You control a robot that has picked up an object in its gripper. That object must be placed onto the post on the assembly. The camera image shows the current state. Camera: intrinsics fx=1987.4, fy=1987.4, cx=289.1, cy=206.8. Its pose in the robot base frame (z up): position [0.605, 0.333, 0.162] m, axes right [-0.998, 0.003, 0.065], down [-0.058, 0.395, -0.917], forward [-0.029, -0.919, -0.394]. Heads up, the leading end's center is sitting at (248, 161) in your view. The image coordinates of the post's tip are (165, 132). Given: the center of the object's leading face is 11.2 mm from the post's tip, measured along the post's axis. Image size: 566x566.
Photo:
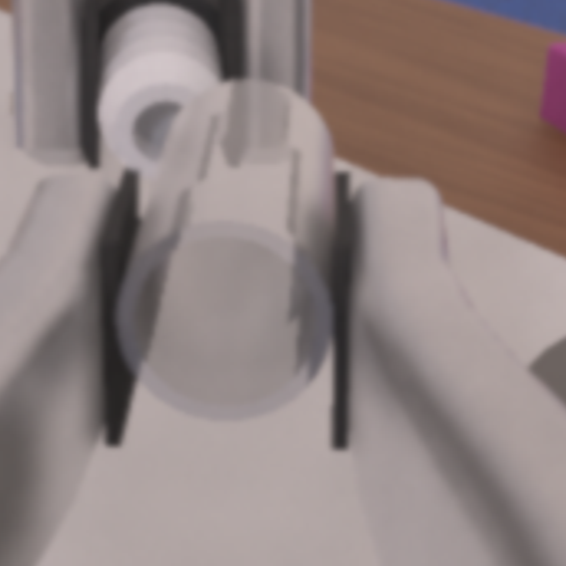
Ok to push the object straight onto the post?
Not yet. Tilt the object's tail end 6 degrees right and 4 degrees farther from the camera, pivoting on its leading end. Move the object 7.1 mm left. Then slide it straight on.
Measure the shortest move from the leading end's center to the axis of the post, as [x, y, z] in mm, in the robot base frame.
[6.9, 0.6, -1.4]
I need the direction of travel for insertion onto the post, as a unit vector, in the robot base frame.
[0.08, -1.00, -0.04]
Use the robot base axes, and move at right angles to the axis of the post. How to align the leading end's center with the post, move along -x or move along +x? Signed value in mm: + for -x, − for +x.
-6.9
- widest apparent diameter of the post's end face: 104 px
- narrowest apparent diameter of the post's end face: 97 px
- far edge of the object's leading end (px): (259, 241)
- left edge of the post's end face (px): (114, 140)
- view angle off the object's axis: 18 degrees
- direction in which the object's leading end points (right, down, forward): [0.02, -0.32, 0.95]
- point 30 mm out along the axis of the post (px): (177, 256)
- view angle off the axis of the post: 19 degrees
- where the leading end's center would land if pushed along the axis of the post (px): (240, 120)
